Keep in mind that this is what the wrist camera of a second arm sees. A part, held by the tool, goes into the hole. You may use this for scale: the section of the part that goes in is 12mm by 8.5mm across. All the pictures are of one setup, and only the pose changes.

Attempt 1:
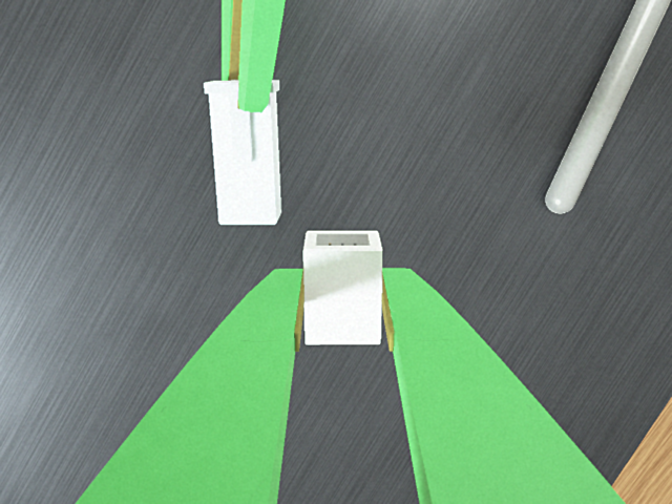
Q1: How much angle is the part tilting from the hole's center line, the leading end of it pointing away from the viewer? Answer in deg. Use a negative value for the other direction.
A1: 0
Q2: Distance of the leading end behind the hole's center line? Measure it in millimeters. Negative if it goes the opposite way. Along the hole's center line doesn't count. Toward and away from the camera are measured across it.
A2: -7.7
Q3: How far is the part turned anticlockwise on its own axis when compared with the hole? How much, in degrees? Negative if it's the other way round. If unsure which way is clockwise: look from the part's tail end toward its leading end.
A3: -2
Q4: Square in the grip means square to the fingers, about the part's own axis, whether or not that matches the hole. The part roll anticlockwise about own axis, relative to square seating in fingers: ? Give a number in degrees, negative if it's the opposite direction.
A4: -21
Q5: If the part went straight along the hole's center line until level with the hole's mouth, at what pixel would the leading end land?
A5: [253, 252]
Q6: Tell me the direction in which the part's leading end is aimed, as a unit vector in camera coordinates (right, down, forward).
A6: [0.01, 0.95, 0.32]

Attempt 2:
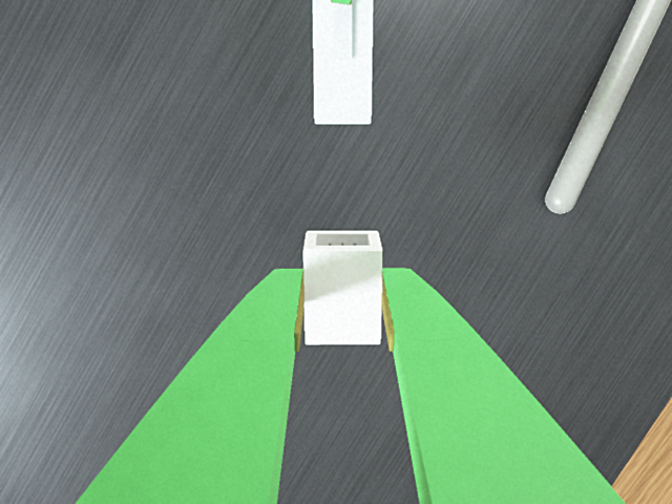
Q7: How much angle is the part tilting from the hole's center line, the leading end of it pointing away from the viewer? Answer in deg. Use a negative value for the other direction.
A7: 0
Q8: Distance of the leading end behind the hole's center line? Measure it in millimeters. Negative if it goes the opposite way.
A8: 0.0
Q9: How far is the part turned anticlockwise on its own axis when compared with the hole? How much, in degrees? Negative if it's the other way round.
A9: 0
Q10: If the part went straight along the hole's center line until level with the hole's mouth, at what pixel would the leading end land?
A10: [342, 239]
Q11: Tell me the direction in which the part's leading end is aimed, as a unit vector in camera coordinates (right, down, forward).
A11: [0.00, 0.95, 0.32]

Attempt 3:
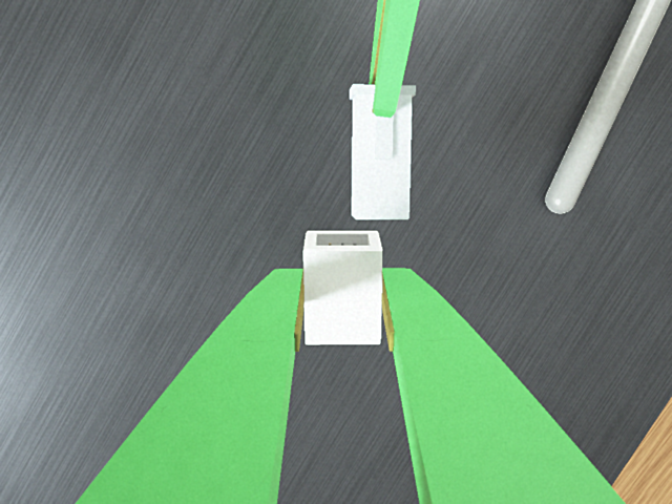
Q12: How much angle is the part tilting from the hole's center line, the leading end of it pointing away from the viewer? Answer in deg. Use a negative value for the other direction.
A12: -11
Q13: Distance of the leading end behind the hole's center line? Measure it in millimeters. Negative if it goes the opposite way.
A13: -2.9
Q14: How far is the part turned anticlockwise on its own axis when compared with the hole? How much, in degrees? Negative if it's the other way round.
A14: 3
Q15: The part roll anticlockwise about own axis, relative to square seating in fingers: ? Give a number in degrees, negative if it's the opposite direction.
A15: 3
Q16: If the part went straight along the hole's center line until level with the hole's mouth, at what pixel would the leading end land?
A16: [379, 243]
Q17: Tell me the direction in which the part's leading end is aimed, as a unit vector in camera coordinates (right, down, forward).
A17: [-0.01, 0.99, 0.13]

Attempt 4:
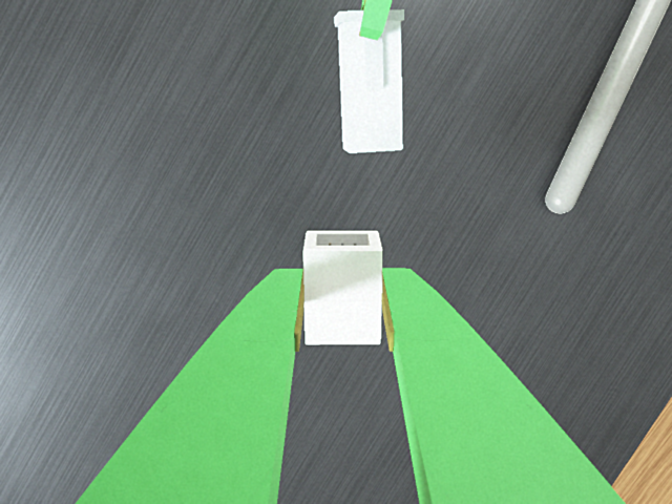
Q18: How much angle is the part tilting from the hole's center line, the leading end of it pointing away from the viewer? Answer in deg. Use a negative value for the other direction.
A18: -4
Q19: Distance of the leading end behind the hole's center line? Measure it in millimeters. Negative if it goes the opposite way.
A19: 0.6
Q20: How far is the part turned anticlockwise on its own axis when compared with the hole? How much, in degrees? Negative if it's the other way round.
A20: 7
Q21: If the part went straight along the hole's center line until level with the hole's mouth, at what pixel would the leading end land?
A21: [370, 238]
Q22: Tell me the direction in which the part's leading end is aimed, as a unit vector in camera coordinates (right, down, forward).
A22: [0.04, 0.97, 0.25]

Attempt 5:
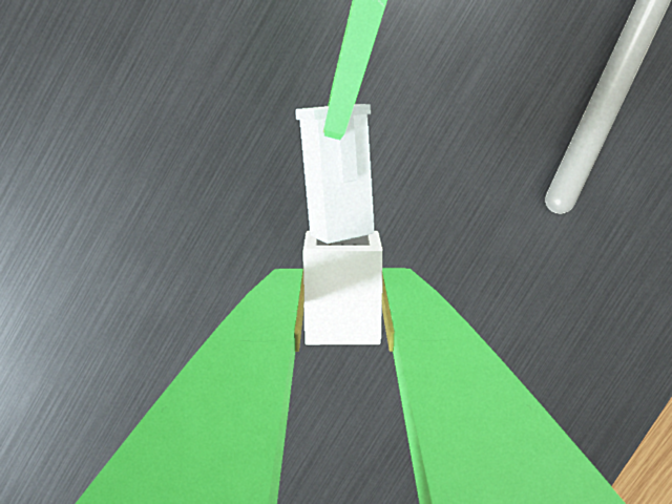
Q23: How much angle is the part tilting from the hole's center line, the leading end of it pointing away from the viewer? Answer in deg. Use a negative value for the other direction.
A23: -3
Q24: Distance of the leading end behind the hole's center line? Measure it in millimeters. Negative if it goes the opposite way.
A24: -3.1
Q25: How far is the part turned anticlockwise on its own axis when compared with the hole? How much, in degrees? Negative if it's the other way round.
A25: 28
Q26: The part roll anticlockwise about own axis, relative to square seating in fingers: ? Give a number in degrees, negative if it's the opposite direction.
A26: 28
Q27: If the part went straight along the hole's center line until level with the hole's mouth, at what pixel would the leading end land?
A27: [342, 243]
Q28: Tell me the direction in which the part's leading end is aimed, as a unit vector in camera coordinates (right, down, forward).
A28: [0.07, 0.96, 0.27]

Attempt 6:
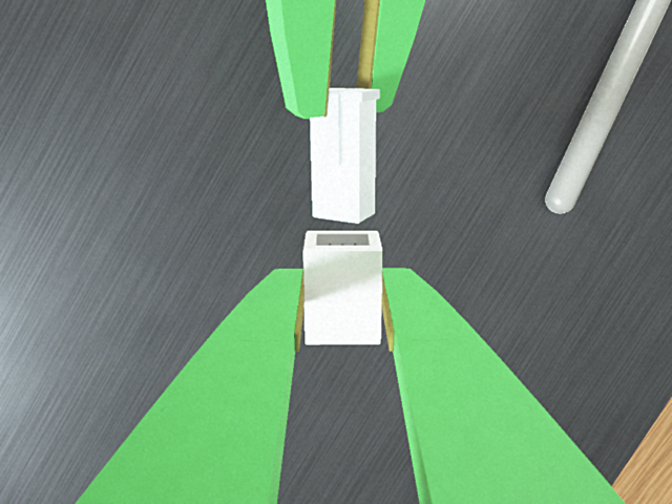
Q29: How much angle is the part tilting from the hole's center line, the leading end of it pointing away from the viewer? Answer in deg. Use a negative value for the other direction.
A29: 0
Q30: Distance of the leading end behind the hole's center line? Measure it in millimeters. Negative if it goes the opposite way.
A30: 1.8
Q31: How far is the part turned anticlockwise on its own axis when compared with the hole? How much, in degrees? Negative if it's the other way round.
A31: -29
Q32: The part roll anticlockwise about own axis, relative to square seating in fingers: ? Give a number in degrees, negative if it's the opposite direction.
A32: 22
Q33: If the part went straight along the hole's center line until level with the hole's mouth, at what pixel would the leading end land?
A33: [344, 237]
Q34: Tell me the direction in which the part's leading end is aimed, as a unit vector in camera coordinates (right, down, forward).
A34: [0.01, 0.95, 0.32]
